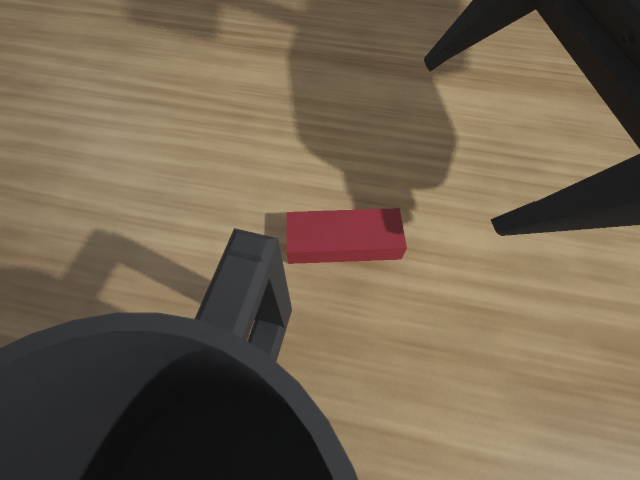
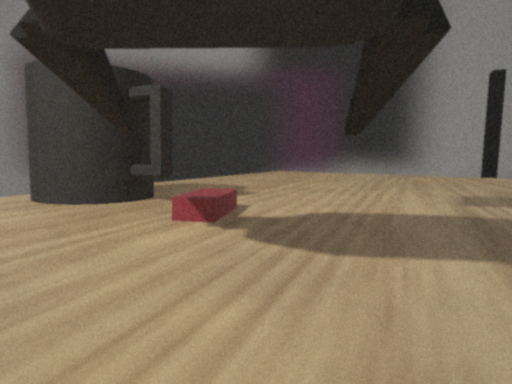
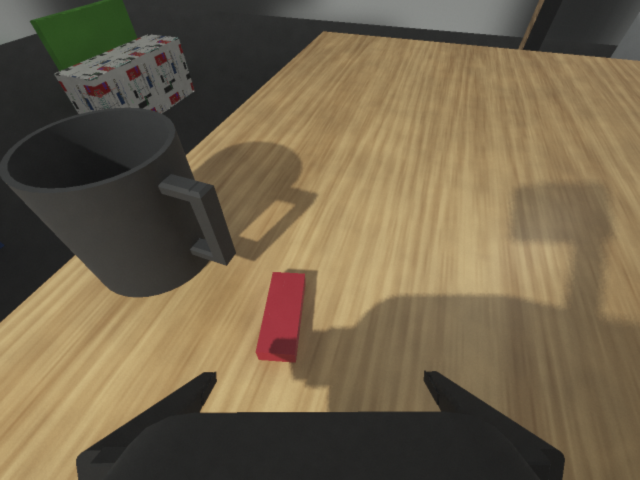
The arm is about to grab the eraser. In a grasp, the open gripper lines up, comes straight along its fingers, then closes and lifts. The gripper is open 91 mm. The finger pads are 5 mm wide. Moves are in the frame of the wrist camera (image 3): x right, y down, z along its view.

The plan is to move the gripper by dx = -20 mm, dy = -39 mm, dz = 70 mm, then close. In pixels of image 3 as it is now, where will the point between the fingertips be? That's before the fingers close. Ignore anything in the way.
[289, 270]

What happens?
The fingers miss it, and close on air.

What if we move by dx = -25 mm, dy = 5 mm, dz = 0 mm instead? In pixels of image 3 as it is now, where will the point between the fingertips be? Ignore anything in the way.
[264, 388]

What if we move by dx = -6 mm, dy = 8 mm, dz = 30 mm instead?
[309, 366]
